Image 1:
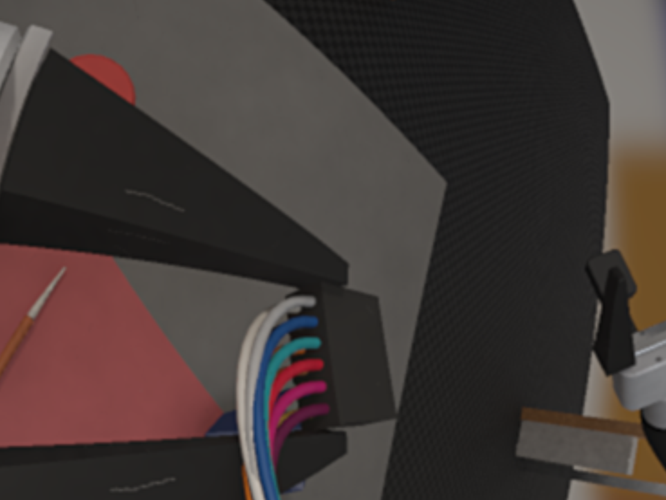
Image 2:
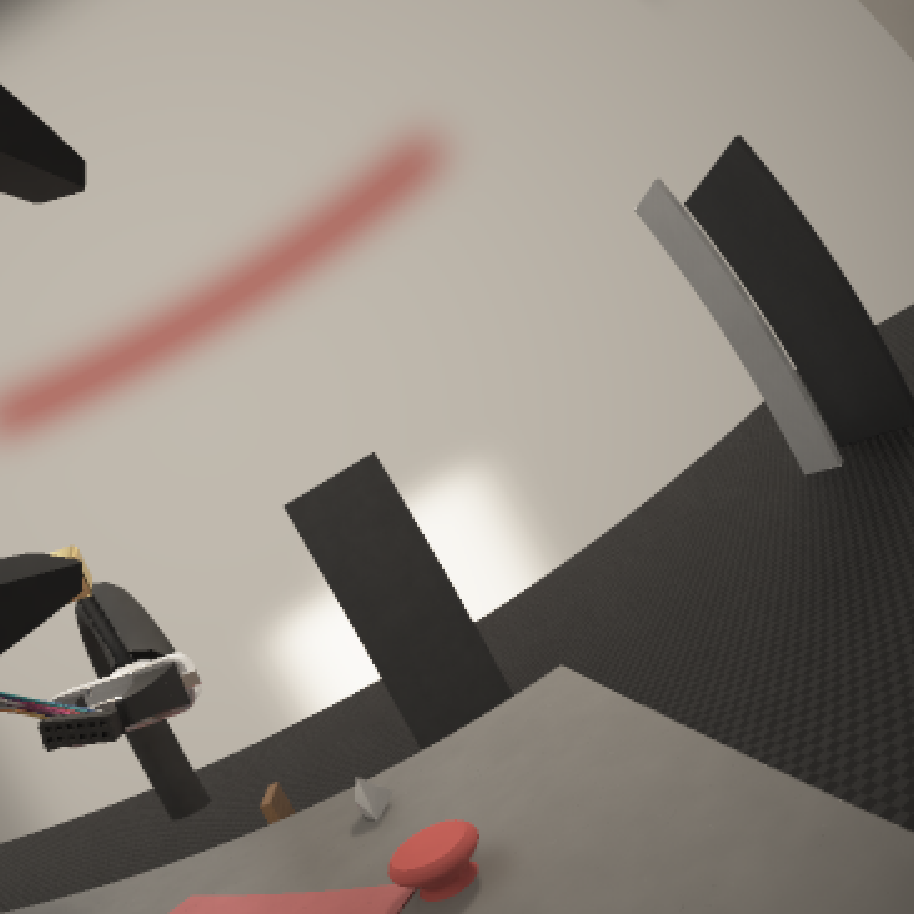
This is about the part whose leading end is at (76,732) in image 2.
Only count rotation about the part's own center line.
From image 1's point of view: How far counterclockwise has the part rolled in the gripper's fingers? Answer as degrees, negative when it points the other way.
11
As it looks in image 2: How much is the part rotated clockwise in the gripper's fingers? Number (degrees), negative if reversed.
11
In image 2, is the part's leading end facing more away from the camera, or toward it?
Toward
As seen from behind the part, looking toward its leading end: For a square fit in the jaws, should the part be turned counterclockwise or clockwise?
Clockwise
